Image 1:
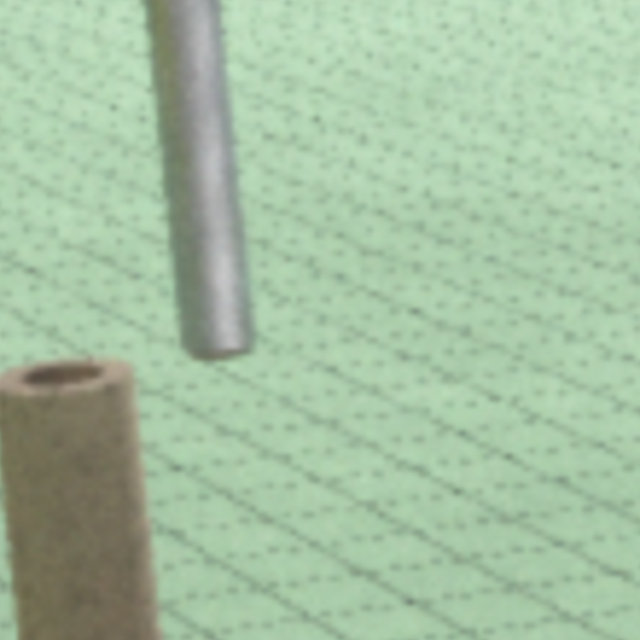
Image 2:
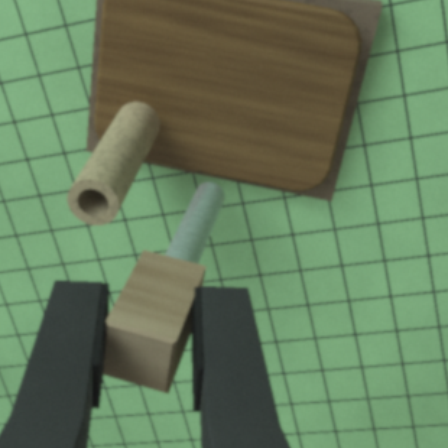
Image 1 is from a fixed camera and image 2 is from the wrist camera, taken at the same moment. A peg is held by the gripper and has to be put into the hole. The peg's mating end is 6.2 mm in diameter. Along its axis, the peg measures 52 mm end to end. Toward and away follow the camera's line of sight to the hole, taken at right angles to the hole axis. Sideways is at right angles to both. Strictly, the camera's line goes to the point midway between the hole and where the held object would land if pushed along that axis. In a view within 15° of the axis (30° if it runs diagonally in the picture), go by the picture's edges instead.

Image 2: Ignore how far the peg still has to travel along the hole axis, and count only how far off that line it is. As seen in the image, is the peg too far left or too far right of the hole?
Too far right

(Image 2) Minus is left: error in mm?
23.0 mm

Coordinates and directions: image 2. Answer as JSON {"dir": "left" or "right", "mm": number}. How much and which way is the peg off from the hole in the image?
{"dir": "right", "mm": 23.0}

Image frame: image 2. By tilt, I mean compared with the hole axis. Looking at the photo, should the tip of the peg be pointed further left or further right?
It should be pointed further left.

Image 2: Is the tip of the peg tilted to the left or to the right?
The tip is tilted to the right.

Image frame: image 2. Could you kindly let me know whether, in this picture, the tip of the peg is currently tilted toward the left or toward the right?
The tip is tilted toward the right.

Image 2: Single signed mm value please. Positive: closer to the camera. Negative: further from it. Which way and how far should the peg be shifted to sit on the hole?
-19.7
